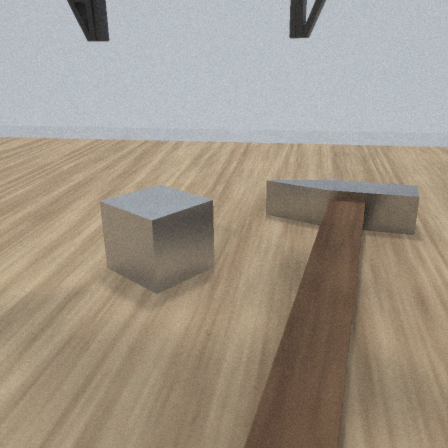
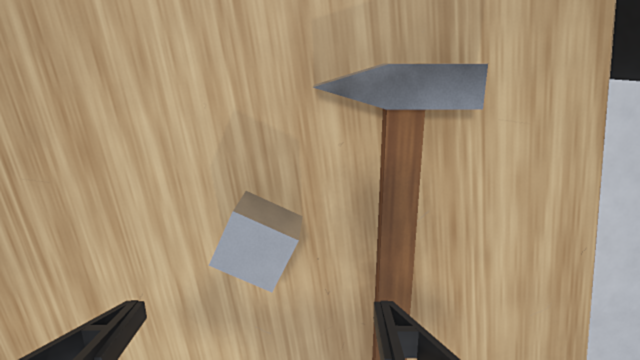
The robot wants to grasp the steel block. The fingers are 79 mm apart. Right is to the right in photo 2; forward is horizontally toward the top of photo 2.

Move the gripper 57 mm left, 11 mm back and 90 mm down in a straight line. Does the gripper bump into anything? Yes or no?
Yes
